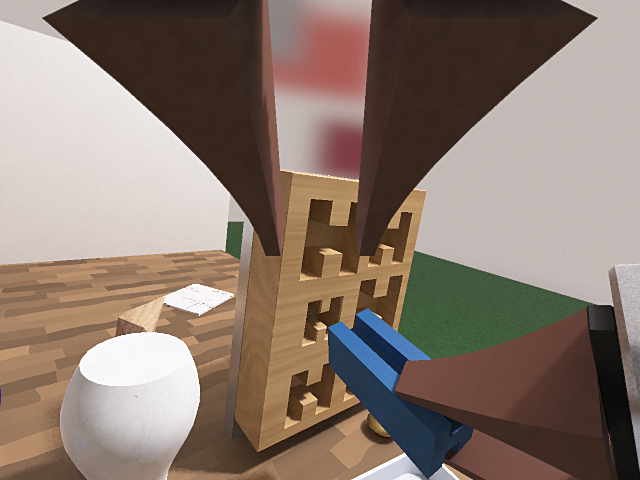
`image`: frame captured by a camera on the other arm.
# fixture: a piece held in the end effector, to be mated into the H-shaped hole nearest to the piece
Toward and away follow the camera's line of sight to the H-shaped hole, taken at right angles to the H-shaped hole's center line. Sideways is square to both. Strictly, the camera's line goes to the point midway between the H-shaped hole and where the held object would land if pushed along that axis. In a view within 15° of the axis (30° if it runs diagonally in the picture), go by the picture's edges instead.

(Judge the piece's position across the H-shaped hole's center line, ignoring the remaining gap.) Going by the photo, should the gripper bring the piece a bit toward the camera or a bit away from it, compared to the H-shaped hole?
A bit away from the camera, 9.6 mm.
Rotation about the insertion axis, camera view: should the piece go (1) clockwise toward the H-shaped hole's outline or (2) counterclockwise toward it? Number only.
1
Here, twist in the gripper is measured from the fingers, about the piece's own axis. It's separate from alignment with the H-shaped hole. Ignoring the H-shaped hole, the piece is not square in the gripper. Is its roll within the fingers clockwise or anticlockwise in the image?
Clockwise
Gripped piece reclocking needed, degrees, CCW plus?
+18°
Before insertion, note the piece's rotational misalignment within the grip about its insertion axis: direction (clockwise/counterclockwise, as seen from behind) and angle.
Clockwise, 18°
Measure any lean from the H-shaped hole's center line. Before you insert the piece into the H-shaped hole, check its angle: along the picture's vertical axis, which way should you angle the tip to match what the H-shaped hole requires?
Down
